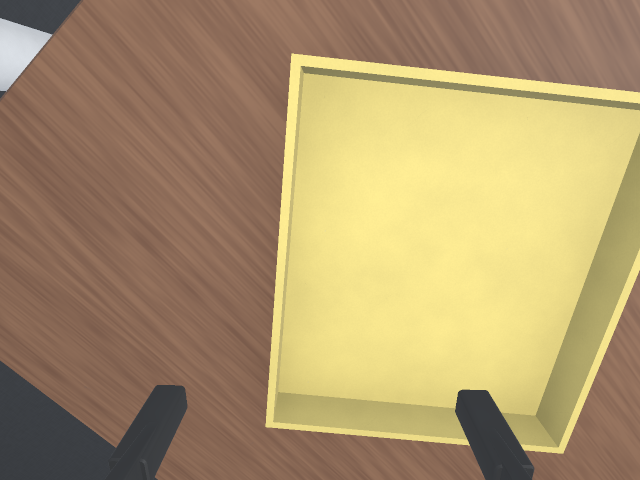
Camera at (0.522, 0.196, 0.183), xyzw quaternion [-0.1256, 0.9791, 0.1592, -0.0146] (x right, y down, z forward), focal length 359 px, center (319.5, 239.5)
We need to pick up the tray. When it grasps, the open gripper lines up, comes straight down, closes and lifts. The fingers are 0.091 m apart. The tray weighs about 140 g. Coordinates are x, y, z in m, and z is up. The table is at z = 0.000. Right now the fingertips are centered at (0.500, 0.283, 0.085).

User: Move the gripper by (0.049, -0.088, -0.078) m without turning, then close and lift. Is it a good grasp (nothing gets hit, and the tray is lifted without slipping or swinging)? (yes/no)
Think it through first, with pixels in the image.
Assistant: Open fingertips: (167, 100) and (365, 101)
Their height above the table: 0.006 m
Way in: clear.
The fingers overlap it by 0.020 m from their tips.
Width at the pads: 0.003 m
Once gripped, the pads press on it head-on.
Weight: about 140 g
Center of mass: (439, 273), 0.114 m horizontally from the middle of where it's gripped
The pads can hold that.
Answer: yes

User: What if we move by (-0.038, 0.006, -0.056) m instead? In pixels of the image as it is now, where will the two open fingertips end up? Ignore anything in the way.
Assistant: (302, 340) and (485, 342)

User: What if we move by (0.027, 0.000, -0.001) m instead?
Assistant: (108, 378) and (379, 382)

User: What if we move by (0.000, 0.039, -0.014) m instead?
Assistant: (186, 447) and (408, 450)
